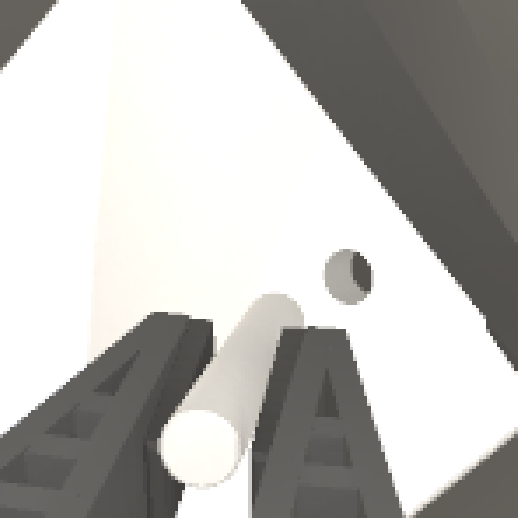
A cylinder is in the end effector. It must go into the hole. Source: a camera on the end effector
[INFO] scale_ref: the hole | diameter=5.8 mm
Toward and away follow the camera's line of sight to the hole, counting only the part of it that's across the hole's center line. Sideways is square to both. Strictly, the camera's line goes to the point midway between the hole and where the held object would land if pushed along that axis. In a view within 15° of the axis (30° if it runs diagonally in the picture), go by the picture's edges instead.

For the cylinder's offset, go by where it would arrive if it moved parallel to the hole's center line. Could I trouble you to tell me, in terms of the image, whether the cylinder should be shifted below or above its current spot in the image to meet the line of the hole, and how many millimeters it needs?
Above, 2.1 mm
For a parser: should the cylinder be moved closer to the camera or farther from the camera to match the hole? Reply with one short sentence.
It should be moved closer to the camera.
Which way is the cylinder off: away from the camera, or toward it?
away
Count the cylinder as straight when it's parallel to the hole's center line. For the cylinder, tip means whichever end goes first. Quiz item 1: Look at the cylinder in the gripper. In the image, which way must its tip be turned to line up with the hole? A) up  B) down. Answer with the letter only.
B
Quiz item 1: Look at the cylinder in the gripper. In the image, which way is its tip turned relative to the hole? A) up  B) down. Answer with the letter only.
A
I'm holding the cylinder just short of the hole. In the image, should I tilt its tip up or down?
Down
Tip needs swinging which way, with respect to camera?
Toward the camera.
